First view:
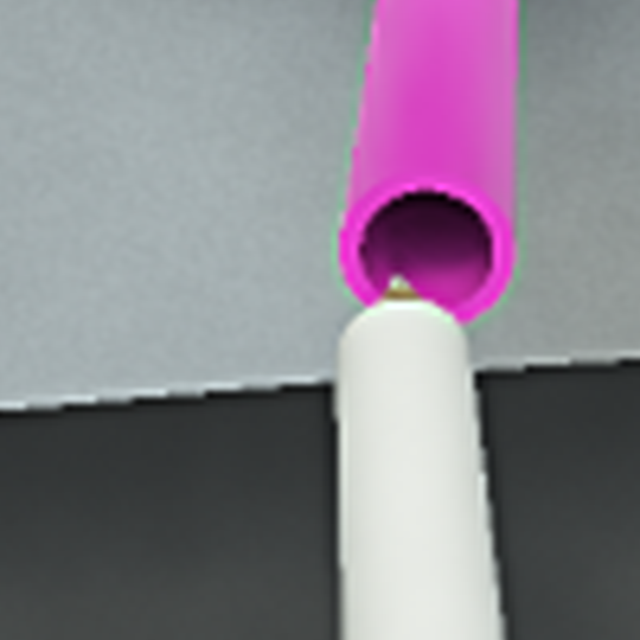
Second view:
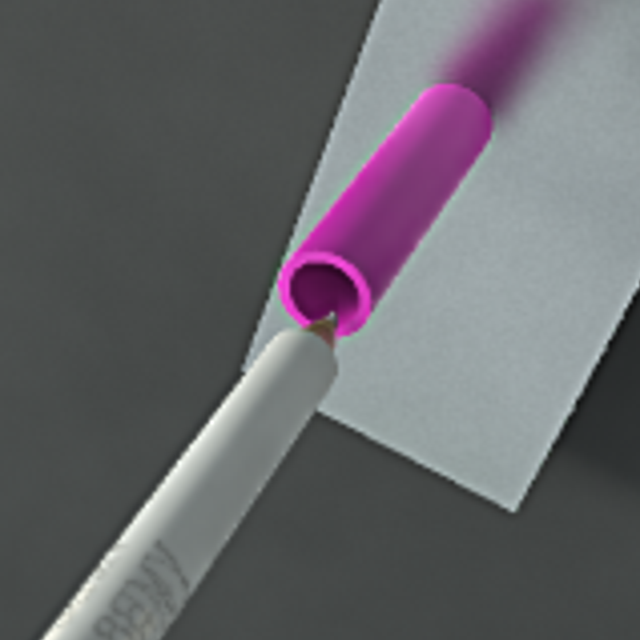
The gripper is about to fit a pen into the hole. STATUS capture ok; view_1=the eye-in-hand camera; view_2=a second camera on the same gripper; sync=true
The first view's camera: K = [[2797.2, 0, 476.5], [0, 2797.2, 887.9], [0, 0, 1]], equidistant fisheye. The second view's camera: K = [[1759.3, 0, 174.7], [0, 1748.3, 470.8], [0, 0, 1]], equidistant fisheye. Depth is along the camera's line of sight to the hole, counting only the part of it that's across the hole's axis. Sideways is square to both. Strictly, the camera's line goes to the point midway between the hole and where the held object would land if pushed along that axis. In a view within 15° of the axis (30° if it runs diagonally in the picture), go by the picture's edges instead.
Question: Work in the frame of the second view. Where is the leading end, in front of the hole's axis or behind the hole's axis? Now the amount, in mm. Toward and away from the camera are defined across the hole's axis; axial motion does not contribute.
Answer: 1 mm behind
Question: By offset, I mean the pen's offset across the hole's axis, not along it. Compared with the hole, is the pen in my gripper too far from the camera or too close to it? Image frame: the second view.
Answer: It's too far from the camera.
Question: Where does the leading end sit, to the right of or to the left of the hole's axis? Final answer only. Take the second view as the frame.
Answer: Right
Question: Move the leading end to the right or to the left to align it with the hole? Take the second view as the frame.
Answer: Left
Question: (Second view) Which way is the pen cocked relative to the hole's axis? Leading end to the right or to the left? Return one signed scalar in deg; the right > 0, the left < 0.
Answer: 0
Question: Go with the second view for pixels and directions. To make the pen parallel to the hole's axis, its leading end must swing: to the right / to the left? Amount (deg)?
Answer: 0°
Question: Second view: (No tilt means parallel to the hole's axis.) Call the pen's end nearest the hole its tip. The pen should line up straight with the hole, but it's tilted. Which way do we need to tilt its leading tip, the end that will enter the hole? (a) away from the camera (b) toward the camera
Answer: b
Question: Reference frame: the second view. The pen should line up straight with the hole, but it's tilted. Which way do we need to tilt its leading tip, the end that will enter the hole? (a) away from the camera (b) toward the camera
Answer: b
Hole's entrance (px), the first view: [426, 251]
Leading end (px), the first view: [398, 284]
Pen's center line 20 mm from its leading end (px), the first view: [408, 438]
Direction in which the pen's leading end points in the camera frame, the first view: [-0.05, -0.60, 0.80]
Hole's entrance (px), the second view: [324, 294]
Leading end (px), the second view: [334, 317]
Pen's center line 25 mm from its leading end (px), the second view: [250, 434]
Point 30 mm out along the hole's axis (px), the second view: [209, 450]
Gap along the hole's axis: 0 mm
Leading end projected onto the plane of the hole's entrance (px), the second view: [335, 316]
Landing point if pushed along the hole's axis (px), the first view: [398, 283]
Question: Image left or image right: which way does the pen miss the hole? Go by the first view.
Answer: Image left
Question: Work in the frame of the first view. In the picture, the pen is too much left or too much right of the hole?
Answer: Too much left
